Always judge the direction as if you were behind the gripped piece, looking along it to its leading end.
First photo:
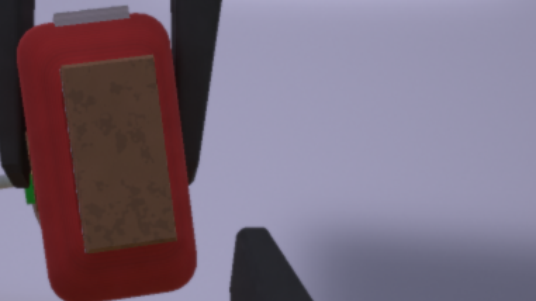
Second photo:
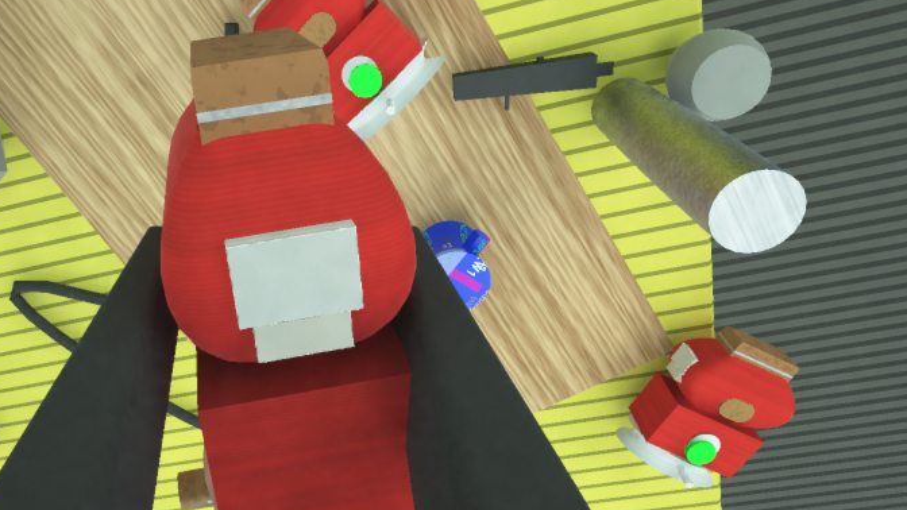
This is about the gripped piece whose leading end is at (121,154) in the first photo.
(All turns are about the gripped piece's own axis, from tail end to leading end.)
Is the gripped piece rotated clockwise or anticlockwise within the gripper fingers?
clockwise
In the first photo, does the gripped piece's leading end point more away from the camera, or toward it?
toward
